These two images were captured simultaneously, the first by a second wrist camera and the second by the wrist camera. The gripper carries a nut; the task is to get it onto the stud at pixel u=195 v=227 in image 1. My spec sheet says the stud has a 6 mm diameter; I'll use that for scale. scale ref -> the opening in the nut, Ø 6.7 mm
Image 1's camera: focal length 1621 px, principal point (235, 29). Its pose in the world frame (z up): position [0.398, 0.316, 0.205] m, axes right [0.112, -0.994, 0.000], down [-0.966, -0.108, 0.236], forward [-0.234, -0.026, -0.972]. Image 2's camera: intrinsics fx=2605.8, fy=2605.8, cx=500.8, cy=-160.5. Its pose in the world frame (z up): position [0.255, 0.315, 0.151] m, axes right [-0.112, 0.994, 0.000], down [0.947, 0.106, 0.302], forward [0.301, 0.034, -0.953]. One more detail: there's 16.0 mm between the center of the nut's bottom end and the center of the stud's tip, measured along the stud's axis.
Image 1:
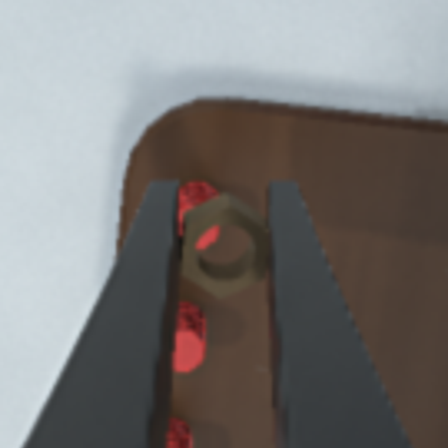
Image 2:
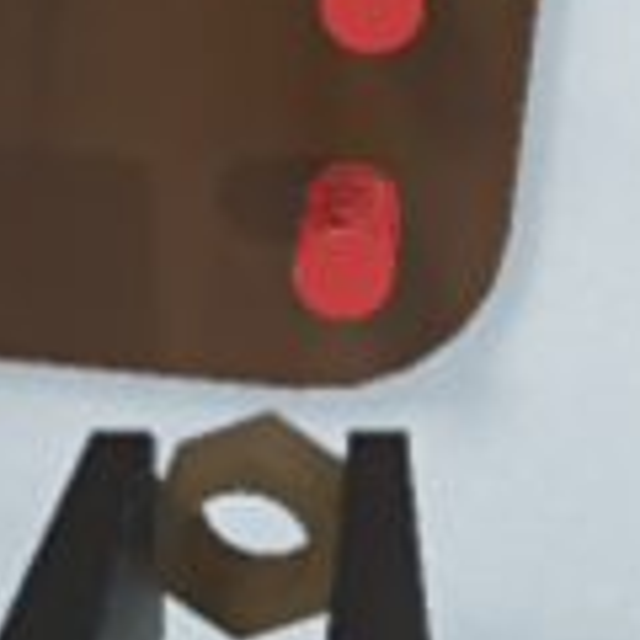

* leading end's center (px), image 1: (221, 236)
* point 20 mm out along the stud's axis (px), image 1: (191, 289)
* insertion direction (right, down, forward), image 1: [0.00, -0.24, 0.97]
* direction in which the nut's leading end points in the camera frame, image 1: [-0.10, -0.23, 0.97]
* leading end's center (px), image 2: (263, 498)
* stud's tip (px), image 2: (342, 275)
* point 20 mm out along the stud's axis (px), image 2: (320, 456)
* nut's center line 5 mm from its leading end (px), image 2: (245, 550)
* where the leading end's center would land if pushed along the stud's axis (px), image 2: (287, 350)
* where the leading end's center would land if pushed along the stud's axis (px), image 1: (222, 190)
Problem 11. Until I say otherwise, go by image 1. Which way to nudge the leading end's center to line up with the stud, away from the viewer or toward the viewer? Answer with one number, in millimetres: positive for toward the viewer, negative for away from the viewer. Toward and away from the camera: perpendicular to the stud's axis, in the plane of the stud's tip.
-5.0
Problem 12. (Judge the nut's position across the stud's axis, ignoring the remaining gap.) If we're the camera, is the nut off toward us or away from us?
toward us
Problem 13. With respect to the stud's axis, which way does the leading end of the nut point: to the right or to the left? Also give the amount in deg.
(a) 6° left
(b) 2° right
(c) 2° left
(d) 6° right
a
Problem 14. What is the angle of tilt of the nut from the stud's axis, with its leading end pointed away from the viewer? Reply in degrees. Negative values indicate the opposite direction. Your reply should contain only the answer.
0
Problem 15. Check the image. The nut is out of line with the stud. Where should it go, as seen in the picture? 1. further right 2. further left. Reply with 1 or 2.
2
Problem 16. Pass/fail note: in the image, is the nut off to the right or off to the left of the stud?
Off to the right
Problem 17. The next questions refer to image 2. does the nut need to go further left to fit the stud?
no
